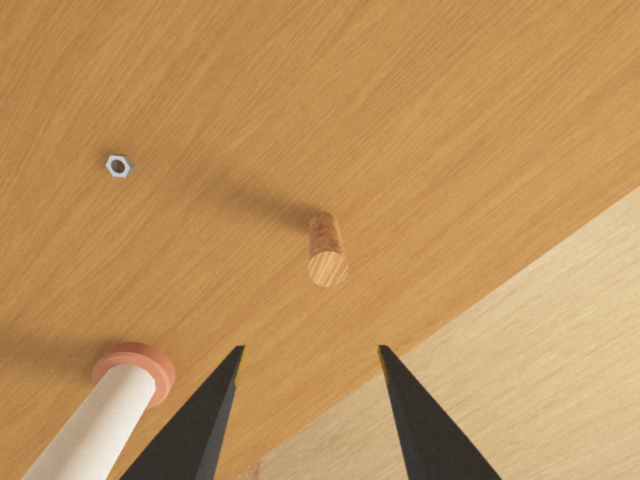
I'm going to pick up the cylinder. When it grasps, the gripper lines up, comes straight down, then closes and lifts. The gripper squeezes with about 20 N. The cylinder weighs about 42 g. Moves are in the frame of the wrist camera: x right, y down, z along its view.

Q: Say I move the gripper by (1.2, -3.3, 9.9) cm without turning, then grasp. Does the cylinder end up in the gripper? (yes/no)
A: yes
